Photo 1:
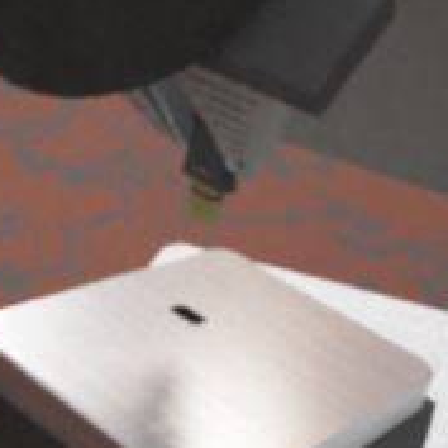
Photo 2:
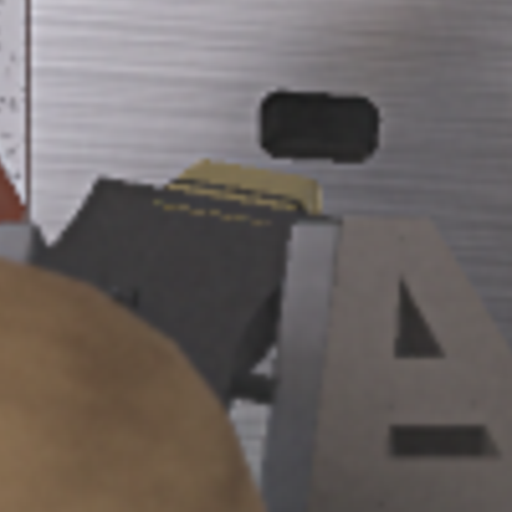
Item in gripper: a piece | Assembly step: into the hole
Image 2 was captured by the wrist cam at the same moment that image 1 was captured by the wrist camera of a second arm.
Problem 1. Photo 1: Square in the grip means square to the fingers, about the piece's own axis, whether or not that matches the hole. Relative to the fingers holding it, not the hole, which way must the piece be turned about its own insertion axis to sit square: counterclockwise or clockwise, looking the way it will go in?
Counterclockwise

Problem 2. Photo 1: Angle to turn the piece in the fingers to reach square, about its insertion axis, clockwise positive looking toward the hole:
-9.7°

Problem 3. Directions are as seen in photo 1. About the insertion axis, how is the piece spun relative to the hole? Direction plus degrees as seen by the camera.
CW 6.2°

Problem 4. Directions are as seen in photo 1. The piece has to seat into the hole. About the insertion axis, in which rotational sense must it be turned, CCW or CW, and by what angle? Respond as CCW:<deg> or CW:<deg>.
CCW:6.2

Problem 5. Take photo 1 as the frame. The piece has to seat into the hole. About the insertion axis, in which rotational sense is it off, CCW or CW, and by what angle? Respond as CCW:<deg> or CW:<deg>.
CW:6.2
